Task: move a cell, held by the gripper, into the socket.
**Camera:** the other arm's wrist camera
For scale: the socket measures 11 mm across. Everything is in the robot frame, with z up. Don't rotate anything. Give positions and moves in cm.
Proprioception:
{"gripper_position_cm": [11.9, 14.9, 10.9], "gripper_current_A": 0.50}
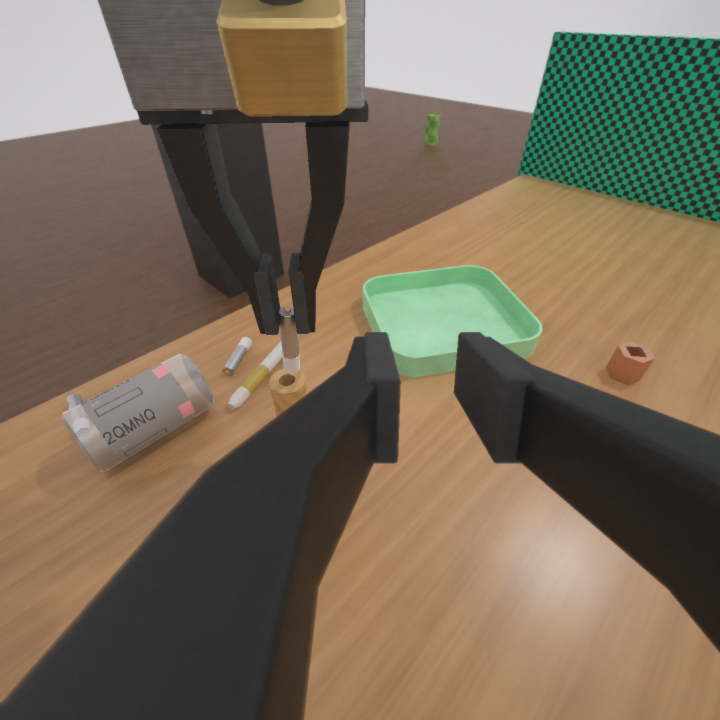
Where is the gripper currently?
[11.9, 14.9, 10.9]
